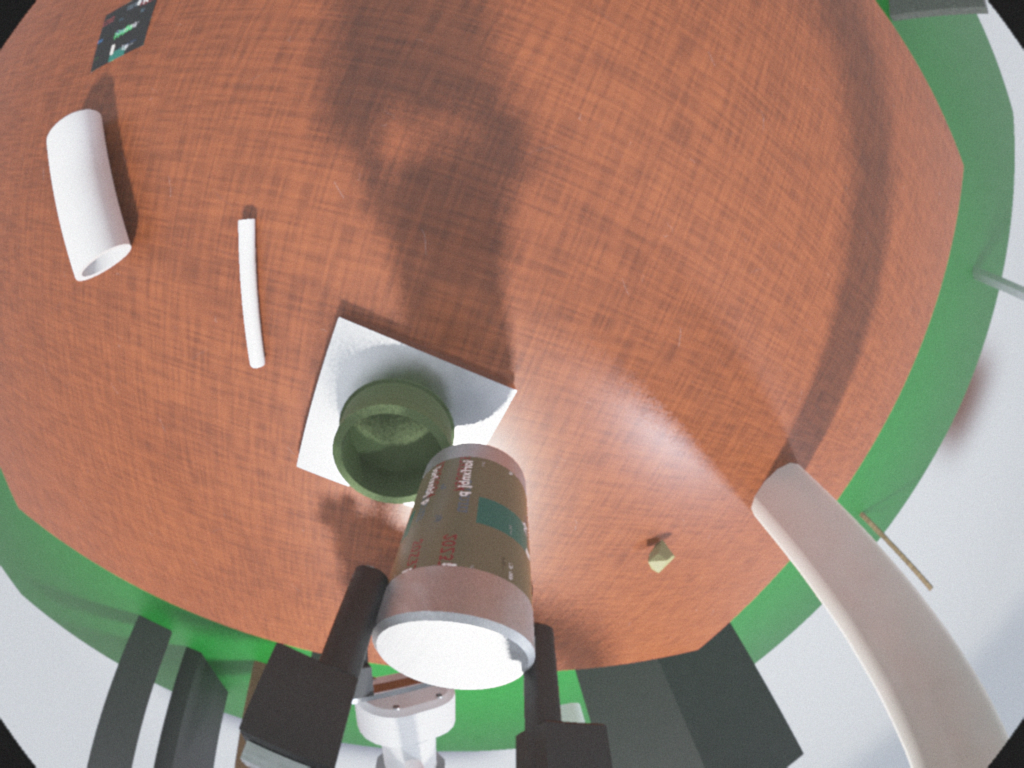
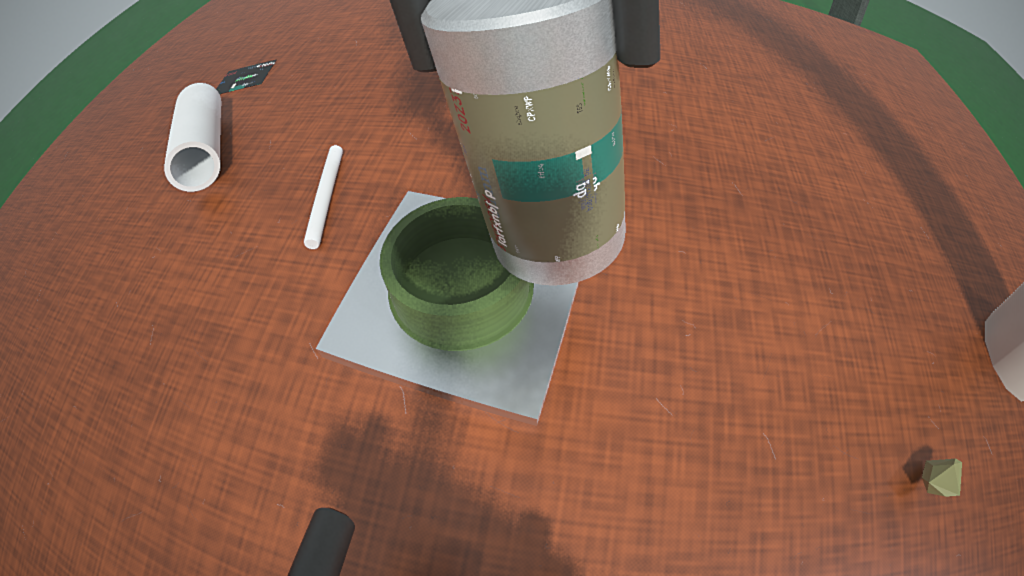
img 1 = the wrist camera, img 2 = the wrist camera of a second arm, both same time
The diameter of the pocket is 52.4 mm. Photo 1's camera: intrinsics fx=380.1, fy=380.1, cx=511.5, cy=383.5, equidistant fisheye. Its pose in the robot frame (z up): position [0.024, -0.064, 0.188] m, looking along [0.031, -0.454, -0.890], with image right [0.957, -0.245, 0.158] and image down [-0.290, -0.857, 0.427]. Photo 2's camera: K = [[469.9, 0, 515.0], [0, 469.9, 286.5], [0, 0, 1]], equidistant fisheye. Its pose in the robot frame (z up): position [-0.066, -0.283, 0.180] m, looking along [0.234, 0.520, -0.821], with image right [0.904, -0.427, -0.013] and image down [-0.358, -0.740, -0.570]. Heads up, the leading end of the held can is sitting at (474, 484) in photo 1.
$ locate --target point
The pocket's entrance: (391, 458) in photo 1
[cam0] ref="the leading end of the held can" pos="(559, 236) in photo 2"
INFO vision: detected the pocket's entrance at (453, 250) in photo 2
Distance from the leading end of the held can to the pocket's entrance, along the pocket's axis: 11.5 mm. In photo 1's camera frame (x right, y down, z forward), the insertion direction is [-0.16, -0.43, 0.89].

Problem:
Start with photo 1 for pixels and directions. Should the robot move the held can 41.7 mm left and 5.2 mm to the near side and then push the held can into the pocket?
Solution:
No. Tilt the held can's tail end 10° right and 4° to the far side, pivoting on its leading end. Then make that move, and guide it straight in.
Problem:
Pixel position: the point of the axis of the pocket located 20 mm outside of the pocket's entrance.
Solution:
(386, 484)
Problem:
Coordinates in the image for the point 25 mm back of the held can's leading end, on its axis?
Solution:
(470, 517)
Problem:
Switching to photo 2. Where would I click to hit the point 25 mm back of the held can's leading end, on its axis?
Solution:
(551, 186)
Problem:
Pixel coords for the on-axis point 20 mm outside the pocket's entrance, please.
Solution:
(447, 216)
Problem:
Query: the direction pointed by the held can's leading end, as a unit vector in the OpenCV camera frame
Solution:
[0.18, 0.60, 0.78]
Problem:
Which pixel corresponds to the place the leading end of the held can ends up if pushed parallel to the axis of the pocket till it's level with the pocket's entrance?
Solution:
(557, 255)
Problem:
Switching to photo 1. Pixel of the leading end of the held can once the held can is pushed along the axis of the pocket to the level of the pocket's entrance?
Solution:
(472, 470)
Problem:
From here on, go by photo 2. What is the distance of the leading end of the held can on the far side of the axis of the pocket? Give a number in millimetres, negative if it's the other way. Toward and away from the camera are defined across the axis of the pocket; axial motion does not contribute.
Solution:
-5.0
